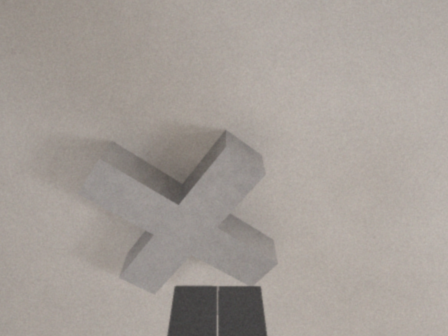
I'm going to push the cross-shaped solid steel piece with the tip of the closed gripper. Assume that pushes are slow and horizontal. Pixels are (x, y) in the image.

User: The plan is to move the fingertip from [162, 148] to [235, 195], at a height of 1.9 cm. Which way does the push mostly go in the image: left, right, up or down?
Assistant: right

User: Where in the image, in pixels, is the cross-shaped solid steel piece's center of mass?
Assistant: [186, 219]

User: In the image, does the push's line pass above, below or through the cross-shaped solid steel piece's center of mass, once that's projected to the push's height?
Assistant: Above it

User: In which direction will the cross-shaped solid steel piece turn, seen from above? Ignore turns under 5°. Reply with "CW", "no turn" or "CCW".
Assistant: CW
